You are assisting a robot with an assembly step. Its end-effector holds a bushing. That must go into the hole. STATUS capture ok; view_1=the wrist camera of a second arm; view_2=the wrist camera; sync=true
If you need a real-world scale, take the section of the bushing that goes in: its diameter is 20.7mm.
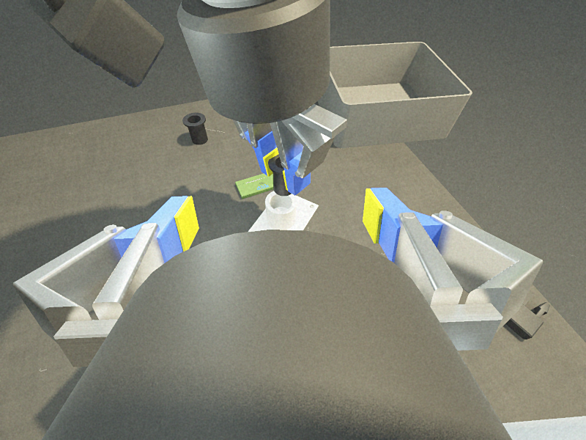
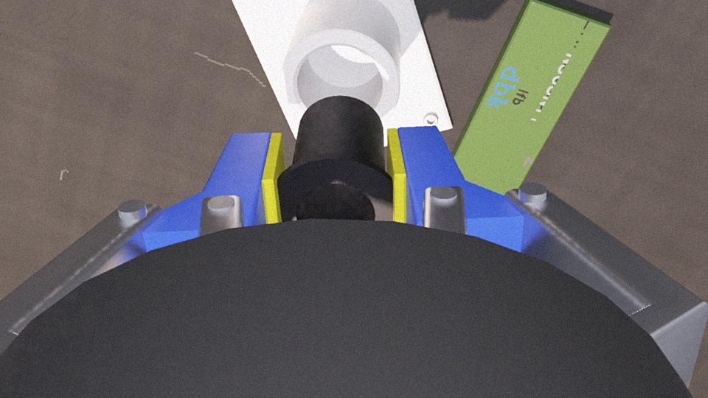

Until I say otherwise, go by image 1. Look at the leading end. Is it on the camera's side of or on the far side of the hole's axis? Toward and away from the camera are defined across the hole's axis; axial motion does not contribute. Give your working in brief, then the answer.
Image 1: leading end at (284, 188), hole at (280, 201)
Image 2: leading end at (340, 133), hole at (339, 87)
Let g be the gap along the axis, d the offset away from image 1's camera, and s the offset to the right in image 1
s ≈ 3.0 mm
In image 1 it looks 12.2 mm out along the axis: 0.63 g + 0.77 d - 0.01 s = 12.2
In image 2 it looks 2.2 mm across the axis (right is positive): 0.85 d - 0.52 s = 2.2
Solving: g = 14.0 mm, d = 4.4 mm
Answer: far side
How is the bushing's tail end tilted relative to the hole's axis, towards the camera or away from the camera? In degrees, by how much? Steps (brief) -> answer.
If it were straight, the bushing would be seen about 42° from end-on
It's seen about 45° from end-on
Its tail end leans 45 - 42 = 3° away from the camera, so its leading end points towards the camera
Answer: away, 3°
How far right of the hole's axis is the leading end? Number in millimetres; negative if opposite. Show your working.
Leading end at (284, 188), hole at (280, 201)
Gap along the axis ≈ 14.0 mm
Pushed straight in, it lands at (284, 197)
Its miss has a component of 3.1 px right
Scale that way ≈ 1.02 px/mm
Offset = 3.1 / 1.02 = 3.0 mm
Answer: +3.0
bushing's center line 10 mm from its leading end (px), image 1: (284, 180)
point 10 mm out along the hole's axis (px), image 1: (280, 194)
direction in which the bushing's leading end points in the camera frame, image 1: [-0.02, 0.62, 0.78]
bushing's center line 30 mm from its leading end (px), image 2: (335, 211)
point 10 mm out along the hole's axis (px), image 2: (336, 106)
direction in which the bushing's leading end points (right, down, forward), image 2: [0.02, -0.61, 0.79]
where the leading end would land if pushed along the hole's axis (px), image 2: (345, 106)
